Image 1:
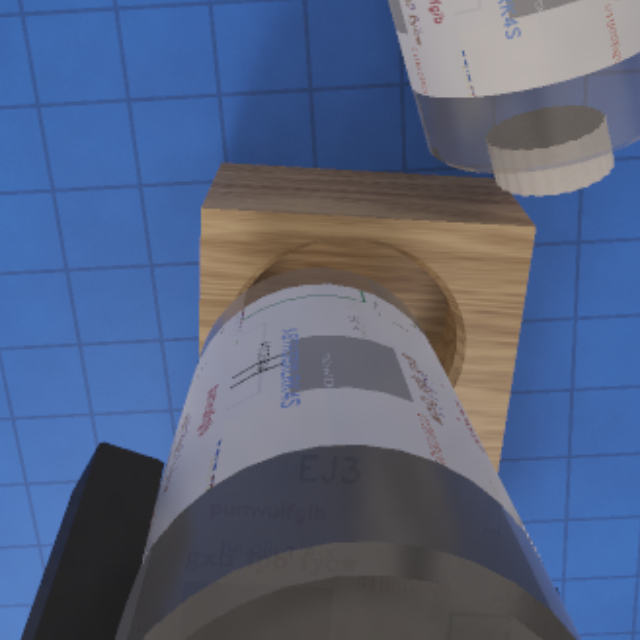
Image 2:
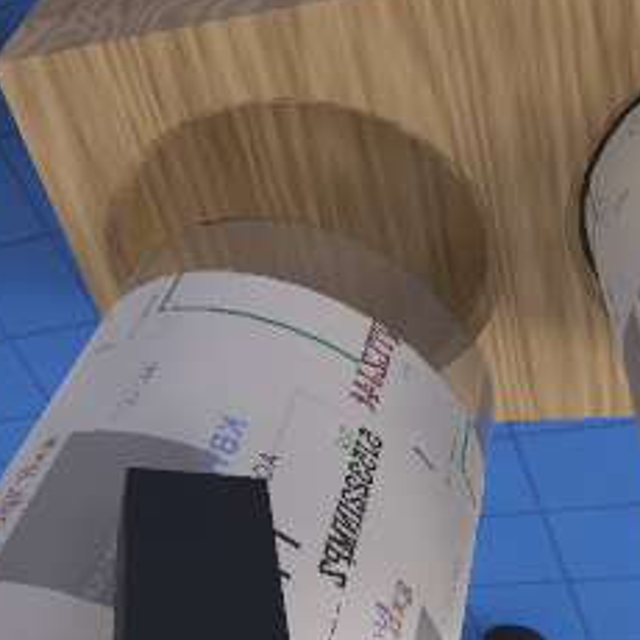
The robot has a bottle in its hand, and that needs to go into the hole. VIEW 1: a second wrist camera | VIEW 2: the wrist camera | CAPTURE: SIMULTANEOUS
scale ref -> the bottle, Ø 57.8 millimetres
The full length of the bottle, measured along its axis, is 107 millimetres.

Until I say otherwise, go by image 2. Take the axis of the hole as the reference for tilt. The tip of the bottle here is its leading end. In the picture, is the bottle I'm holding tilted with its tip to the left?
No
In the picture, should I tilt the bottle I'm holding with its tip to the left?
Yes
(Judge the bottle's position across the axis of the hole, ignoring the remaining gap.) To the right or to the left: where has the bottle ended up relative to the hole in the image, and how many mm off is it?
To the right, 2.5 mm
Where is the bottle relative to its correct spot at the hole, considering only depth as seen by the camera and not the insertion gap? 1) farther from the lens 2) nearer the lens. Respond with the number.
1
